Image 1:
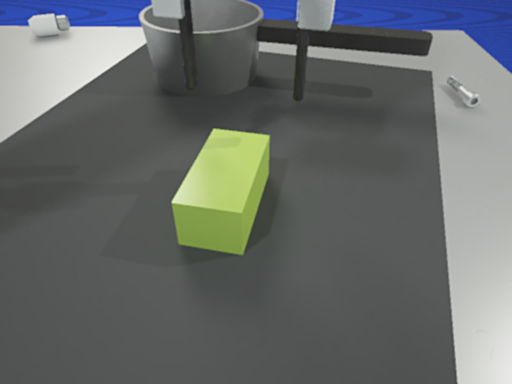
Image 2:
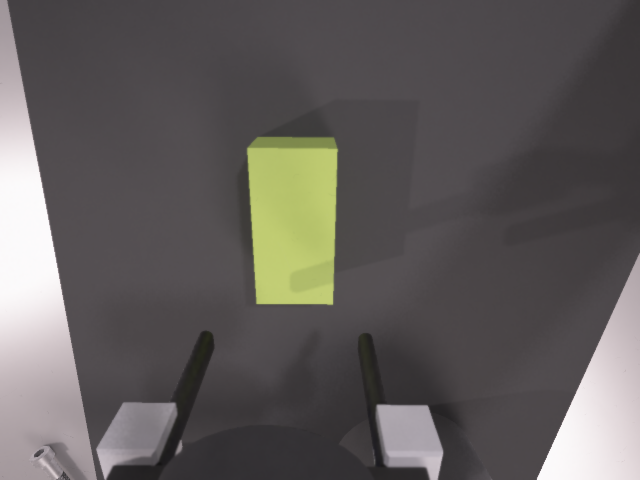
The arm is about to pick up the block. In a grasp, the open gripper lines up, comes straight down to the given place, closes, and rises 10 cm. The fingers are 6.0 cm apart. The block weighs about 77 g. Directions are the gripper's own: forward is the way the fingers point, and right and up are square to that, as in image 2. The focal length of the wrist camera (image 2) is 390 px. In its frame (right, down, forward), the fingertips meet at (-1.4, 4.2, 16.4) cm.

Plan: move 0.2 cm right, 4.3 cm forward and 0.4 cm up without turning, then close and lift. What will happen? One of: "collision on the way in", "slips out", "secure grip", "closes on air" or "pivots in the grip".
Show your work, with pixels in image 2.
Open fingertips: (238, 281) and (354, 283)
Their height above the table: 1.7 cm
Way in: clear.
The fingers overlap it by 1.5 cm from their tips.
Width at the pads: 3.6 cm
Once gripped, the pads press on it head-on.
Weight: about 77 g
Center of mass: (295, 220), 3.5 cm horizontally from the middle of where it's gripped
The pads can hold that.
Answer: secure grip

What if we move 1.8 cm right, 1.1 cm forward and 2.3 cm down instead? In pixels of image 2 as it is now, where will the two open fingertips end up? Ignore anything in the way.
(263, 366) and (391, 368)

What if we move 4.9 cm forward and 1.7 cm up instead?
(234, 254) and (350, 256)

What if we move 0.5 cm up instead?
(213, 329) and (358, 331)
